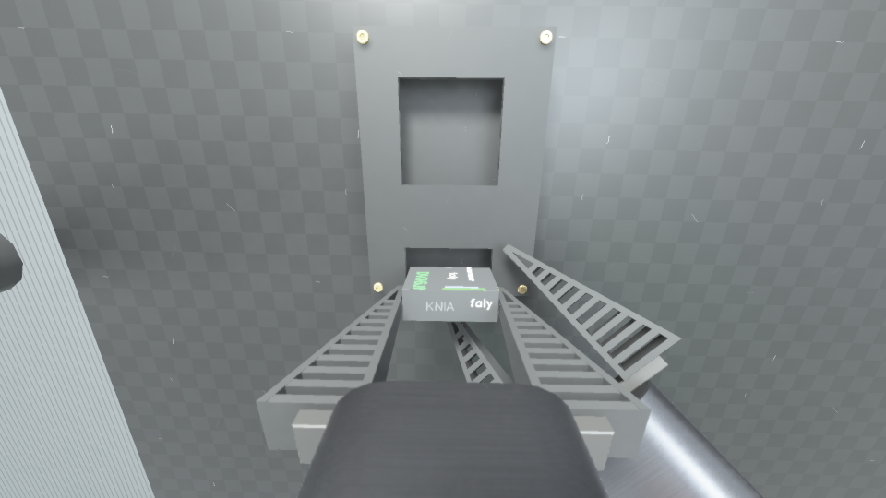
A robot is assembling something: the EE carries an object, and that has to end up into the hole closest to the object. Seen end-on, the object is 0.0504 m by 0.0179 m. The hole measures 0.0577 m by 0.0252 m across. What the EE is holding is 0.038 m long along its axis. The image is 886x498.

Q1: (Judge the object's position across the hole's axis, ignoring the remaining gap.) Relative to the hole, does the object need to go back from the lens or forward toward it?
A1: Forward toward the lens, 6.1 mm.
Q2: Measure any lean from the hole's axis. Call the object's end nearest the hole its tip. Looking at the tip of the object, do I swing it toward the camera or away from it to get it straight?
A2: Toward
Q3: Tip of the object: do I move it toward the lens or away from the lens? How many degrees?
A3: Toward the lens, 3°
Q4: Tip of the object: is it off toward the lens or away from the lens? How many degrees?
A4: Away from the lens, 3°
